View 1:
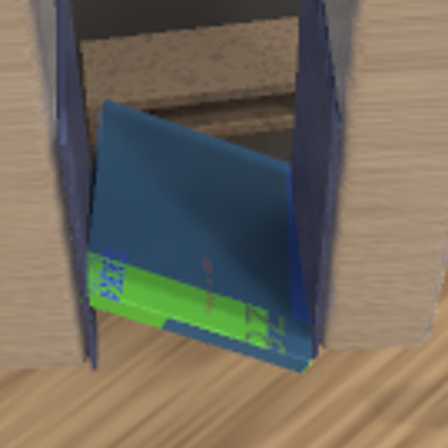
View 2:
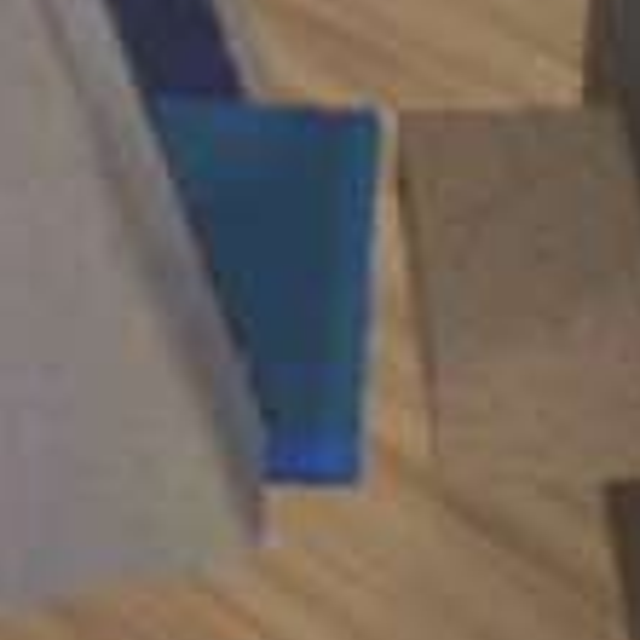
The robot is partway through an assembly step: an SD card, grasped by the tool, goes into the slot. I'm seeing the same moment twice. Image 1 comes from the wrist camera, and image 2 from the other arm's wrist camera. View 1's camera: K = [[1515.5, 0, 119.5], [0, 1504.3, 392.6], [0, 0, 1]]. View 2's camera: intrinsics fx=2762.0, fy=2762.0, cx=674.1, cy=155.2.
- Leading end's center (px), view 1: x=202, y=140
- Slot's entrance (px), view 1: x=213, y=114
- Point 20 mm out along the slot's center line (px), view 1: x=235, y=222
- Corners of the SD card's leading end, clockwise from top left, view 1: x=105, y=97, x=303, y=167, x=295, y=180, x=98, y=112
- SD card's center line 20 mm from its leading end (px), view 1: x=198, y=254
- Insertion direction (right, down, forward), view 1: [-0.07, -0.69, 0.72]
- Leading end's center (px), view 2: x=369, y=292
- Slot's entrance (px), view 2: x=416, y=288
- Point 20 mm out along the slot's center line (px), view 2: x=68, y=299
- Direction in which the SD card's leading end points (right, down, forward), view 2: [1.00, 0.04, 0.07]
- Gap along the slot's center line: 3 mm
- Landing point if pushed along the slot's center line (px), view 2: x=413, y=290
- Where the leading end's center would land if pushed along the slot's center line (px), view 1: x=199, y=127

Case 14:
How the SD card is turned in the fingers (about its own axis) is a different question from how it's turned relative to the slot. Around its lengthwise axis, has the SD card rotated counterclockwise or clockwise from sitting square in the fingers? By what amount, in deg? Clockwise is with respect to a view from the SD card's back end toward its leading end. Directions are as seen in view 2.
25° clockwise

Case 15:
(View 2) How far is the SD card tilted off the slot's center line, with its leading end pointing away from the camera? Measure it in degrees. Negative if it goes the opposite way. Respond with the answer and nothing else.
-6

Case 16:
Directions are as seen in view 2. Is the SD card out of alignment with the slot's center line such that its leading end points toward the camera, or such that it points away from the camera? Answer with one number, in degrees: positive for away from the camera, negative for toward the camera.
-6

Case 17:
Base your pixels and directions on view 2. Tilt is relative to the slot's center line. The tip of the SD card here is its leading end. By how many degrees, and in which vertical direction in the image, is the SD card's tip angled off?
4° down

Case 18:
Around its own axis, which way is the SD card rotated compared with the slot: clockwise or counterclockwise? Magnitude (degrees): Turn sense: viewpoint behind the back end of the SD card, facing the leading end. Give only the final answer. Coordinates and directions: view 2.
26° clockwise

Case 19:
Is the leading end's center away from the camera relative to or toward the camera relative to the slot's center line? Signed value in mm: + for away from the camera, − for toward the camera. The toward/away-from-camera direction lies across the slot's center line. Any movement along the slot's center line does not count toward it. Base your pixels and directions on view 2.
2
